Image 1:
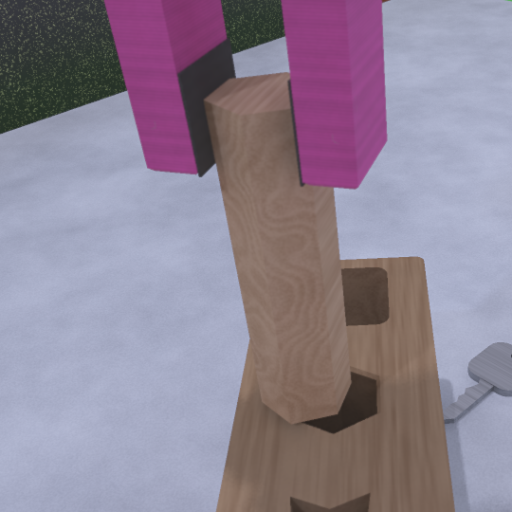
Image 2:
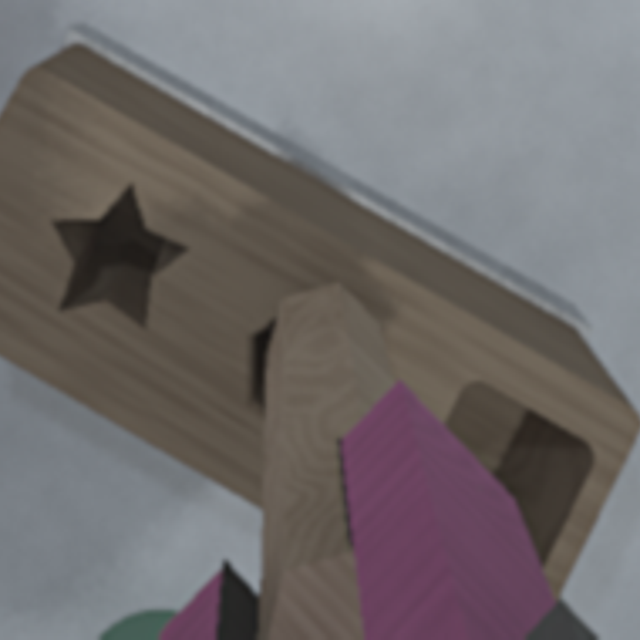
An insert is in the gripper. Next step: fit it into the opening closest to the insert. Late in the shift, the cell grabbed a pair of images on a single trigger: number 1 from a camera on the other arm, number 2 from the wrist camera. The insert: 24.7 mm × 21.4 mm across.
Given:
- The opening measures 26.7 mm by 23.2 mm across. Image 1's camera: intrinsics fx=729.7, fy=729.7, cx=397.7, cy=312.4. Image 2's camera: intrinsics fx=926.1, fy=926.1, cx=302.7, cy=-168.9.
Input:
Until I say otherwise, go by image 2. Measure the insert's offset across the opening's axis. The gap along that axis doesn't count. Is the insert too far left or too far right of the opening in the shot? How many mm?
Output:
Right, 4 mm
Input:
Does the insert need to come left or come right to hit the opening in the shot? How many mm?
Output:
Left, 4 mm
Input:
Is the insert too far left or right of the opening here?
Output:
right
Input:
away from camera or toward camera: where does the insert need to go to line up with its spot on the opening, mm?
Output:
away from camera, 6 mm
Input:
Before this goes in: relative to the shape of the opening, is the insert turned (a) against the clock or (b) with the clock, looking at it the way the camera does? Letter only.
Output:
b
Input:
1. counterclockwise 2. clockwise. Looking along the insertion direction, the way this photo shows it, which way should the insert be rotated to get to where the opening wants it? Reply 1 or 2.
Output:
1
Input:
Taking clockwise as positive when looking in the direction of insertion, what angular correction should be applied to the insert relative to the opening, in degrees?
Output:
-16°
